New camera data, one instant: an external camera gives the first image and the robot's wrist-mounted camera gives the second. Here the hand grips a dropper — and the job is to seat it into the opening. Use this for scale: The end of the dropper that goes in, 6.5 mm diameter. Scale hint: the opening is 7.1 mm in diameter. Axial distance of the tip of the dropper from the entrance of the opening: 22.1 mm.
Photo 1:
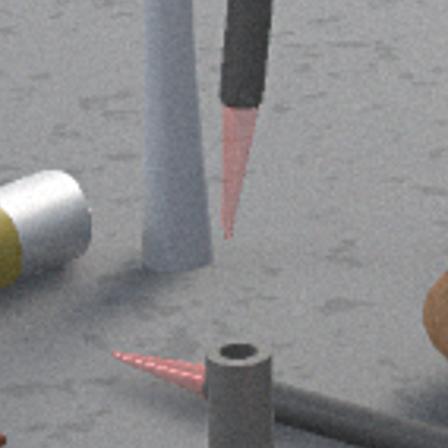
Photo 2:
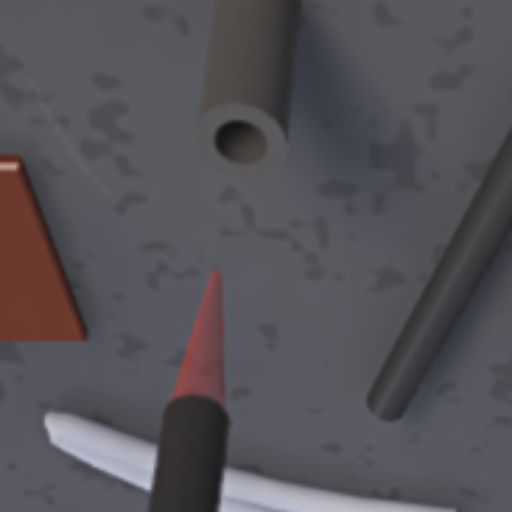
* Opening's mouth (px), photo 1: (238, 351)
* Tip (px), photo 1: (226, 238)
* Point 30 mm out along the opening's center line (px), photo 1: (233, 197)
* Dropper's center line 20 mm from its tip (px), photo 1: (237, 131)
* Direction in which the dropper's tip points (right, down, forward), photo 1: [-0.04, 0.92, 0.39]
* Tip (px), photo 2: (216, 274)
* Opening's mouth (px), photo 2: (240, 142)
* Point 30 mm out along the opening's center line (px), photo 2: (218, 318)
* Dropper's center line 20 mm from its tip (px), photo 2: (201, 385)
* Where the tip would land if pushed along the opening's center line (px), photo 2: (233, 148)
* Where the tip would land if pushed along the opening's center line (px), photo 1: (230, 350)
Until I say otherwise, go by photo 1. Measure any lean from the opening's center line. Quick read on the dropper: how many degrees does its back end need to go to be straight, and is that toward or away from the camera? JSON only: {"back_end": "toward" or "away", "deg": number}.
{"back_end": "toward", "deg": 3}
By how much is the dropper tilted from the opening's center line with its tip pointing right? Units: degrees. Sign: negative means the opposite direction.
-7
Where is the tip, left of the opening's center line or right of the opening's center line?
Left
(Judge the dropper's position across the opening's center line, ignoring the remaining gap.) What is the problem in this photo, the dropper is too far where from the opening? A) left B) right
A
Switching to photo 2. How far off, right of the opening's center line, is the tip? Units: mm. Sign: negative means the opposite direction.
-0.9
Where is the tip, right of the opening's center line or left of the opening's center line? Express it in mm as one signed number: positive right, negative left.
-0.9
